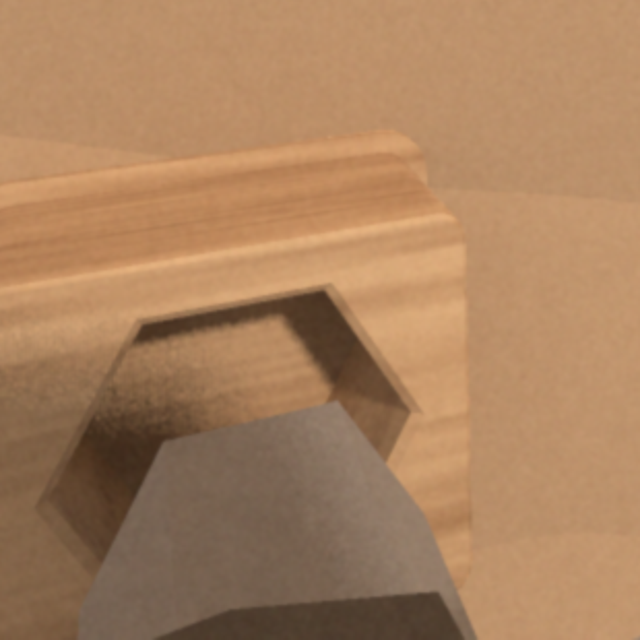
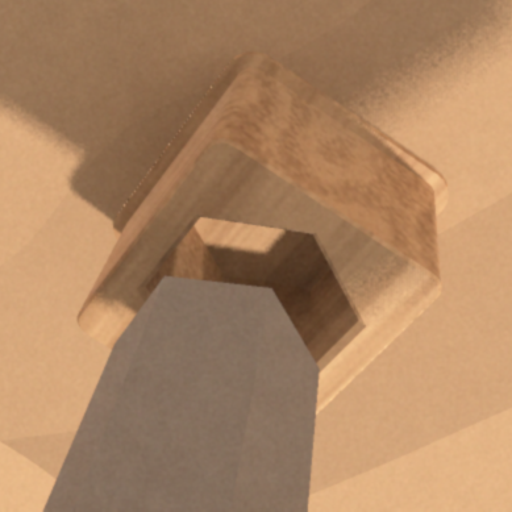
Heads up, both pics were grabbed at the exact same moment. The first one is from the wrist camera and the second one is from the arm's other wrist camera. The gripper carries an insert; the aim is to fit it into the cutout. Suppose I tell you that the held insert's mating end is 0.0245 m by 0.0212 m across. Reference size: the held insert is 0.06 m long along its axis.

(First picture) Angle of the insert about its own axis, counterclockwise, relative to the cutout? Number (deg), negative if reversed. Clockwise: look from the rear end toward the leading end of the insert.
1

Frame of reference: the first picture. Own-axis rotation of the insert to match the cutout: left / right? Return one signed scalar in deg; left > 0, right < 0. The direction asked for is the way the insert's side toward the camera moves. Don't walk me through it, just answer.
-1

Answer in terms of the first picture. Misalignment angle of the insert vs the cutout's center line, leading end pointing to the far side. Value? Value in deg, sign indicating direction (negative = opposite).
1

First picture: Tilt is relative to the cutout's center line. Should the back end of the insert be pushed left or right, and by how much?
Right, 2°

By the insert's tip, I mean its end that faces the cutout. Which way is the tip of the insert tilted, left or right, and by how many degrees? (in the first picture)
Right, 2 degrees

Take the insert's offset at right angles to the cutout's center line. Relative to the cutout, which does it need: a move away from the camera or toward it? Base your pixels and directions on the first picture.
toward

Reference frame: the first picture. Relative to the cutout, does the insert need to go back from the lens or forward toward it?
Forward toward the lens, 2.6 mm.
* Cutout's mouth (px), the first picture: [242, 458]
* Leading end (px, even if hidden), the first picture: [259, 552]
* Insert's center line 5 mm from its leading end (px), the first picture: [267, 592]
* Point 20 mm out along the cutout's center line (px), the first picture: [282, 608]
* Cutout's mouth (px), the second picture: [249, 307]
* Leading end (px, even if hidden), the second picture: [217, 350]
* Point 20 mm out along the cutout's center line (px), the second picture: [215, 442]
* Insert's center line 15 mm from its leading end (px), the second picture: [189, 461]
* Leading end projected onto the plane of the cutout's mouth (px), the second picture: [232, 297]
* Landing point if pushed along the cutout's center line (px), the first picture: [243, 489]
